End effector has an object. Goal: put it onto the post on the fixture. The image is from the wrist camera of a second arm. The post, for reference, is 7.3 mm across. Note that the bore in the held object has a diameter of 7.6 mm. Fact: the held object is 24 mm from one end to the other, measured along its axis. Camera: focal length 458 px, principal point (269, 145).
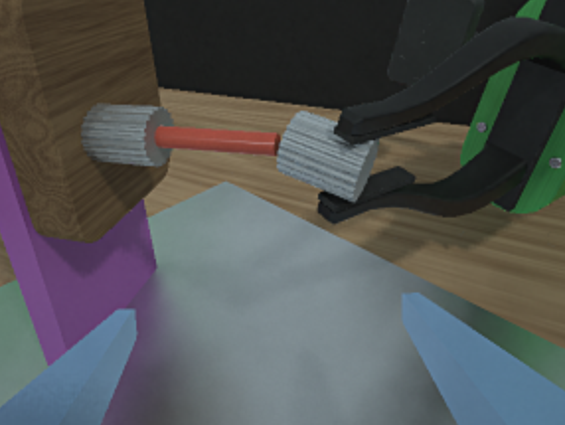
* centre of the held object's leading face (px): (292, 141)
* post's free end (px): (277, 144)
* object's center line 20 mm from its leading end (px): (353, 165)
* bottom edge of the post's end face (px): (276, 156)
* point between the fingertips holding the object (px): (333, 170)
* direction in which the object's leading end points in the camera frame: [-0.87, -0.34, 0.36]
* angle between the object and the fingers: 65°
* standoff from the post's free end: 4.8 mm
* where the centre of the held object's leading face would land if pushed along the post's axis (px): (277, 140)
